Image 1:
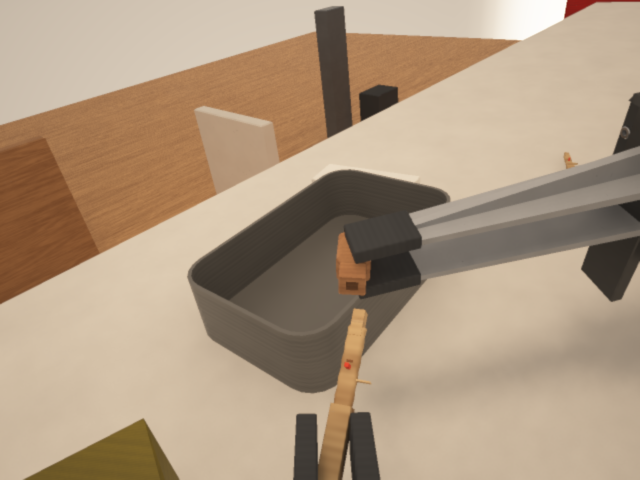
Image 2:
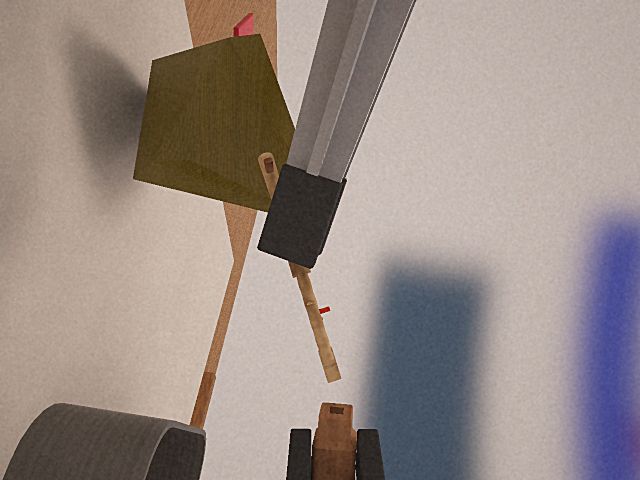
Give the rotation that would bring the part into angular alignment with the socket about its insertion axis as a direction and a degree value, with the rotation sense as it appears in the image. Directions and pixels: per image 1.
clockwise 11 deg

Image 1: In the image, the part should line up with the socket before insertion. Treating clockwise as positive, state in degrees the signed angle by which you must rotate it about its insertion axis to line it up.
+11°

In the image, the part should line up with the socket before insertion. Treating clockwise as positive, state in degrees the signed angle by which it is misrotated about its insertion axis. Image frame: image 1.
-11°

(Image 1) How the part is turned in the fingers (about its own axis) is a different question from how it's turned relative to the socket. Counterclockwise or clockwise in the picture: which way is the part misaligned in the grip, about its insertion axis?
counterclockwise

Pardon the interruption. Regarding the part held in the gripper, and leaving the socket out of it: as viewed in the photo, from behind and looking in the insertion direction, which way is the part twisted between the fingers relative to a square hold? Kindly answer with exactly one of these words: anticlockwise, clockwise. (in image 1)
anticlockwise

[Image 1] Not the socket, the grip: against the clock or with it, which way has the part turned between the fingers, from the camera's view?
against

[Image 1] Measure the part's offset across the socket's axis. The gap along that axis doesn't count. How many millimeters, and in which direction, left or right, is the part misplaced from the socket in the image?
3.5 mm, right

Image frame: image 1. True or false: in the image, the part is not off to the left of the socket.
True

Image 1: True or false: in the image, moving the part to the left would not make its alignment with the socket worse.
True

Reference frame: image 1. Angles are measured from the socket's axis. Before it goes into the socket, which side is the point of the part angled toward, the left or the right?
It's angled toward the right.

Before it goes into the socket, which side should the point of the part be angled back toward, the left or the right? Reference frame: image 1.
It should be angled back toward the left.

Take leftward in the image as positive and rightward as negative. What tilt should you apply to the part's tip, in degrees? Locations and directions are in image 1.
8°

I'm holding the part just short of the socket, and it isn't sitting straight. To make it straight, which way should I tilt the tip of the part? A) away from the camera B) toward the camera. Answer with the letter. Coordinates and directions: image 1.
A

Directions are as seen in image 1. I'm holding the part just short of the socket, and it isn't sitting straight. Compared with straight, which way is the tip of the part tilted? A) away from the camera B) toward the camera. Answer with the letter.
B

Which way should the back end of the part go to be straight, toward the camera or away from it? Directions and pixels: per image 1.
Toward the camera, by 21°.

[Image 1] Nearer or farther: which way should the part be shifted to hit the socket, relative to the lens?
Nearer

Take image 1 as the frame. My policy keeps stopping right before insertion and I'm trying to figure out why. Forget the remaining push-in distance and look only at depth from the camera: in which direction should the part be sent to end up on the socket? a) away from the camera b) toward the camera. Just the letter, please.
b

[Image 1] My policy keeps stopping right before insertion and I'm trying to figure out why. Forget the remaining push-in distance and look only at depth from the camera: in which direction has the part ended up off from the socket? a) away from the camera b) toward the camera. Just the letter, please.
a
